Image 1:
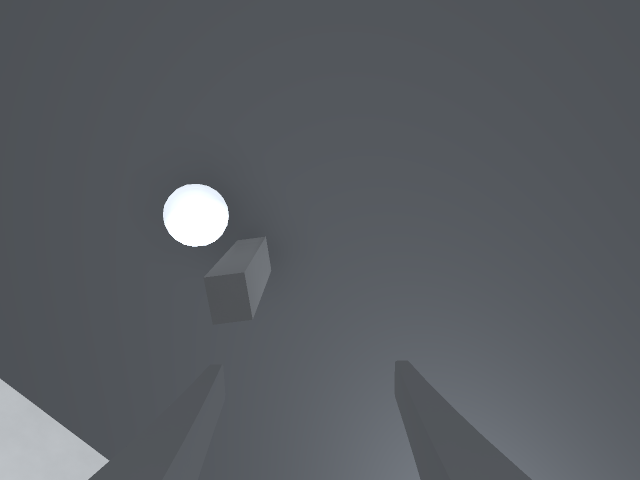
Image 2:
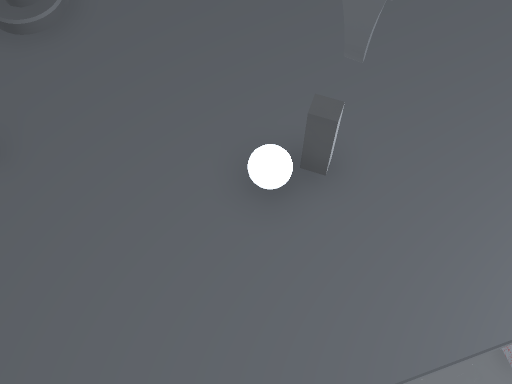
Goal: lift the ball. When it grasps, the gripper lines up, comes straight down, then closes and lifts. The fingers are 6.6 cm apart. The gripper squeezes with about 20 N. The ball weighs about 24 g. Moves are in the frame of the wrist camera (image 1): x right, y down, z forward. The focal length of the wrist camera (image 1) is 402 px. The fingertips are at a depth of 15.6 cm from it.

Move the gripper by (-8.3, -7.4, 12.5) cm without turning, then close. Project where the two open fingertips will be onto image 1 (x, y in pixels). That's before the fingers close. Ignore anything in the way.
(147, 212) and (242, 210)

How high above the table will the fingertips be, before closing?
1.4 cm

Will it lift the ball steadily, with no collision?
Yes.

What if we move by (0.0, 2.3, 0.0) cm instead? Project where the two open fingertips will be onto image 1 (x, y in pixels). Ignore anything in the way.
(224, 440) and (394, 436)

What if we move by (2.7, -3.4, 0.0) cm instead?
(293, 292) and (463, 288)
